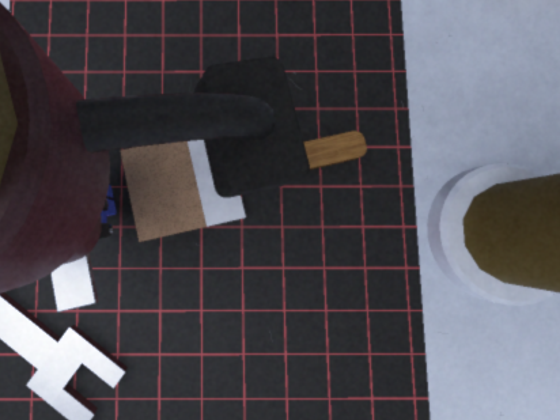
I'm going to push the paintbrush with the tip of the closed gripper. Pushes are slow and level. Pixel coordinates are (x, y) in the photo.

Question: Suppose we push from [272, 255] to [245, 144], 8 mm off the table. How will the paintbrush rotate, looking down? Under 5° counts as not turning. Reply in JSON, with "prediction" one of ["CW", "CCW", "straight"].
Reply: {"prediction": "CCW"}

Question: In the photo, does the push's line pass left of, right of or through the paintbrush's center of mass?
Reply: Right of it

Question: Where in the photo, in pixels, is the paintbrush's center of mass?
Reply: [220, 175]

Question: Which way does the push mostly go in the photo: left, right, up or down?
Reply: up
